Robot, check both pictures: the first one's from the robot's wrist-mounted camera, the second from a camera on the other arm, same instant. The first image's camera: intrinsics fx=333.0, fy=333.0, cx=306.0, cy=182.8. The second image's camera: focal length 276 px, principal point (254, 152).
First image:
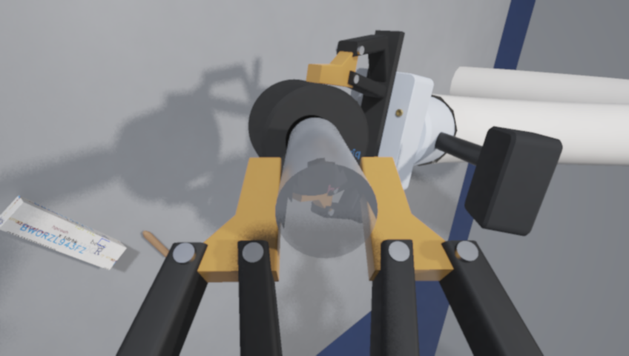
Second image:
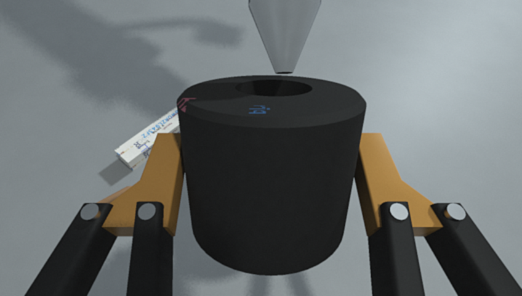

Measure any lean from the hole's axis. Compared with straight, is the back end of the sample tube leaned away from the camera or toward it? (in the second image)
Away from the camera
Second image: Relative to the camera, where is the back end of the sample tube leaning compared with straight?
Away from the camera
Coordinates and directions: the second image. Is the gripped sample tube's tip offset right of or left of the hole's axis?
right
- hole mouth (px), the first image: (310, 140)
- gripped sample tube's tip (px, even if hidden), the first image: (313, 135)
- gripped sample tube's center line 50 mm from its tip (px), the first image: (318, 163)
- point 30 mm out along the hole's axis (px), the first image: (332, 156)
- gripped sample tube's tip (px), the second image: (284, 73)
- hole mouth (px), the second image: (273, 87)
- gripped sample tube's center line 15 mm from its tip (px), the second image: (284, 22)
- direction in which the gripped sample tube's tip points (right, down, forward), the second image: [0.01, 0.99, 0.15]
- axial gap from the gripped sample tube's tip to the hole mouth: 4.4 mm
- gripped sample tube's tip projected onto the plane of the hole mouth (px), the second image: (283, 86)
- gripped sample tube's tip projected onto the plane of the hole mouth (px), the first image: (310, 133)
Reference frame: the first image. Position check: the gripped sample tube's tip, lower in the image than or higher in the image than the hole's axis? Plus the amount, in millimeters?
higher, 3.2 mm
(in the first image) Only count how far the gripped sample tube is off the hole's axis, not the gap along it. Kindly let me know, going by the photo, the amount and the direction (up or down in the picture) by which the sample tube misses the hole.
Up, 3.2 mm
